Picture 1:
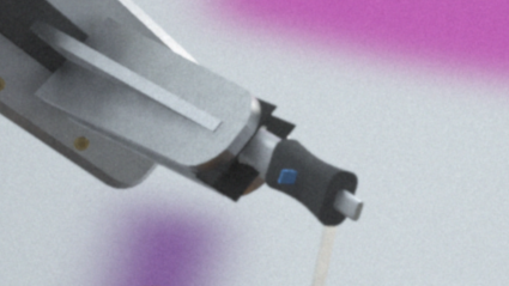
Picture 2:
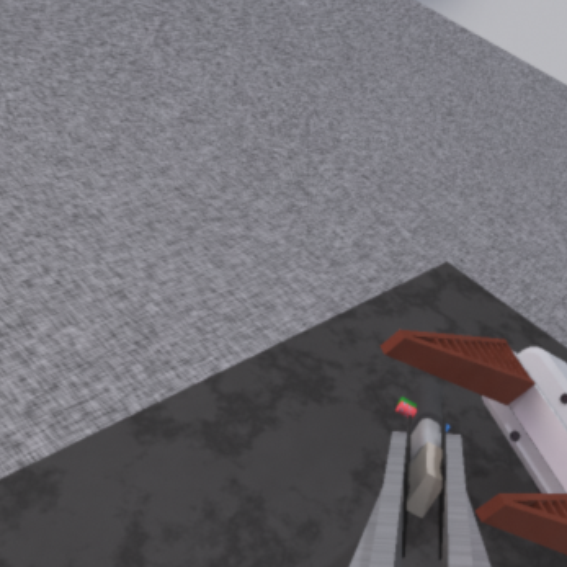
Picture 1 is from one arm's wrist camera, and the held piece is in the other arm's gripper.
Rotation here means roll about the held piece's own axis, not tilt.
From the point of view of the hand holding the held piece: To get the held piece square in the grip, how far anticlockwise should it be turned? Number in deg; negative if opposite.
+29
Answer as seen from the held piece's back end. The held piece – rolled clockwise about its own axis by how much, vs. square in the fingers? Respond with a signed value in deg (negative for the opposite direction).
+29
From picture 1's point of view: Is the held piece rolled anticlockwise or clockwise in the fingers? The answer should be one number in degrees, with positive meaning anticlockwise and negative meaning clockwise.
+29
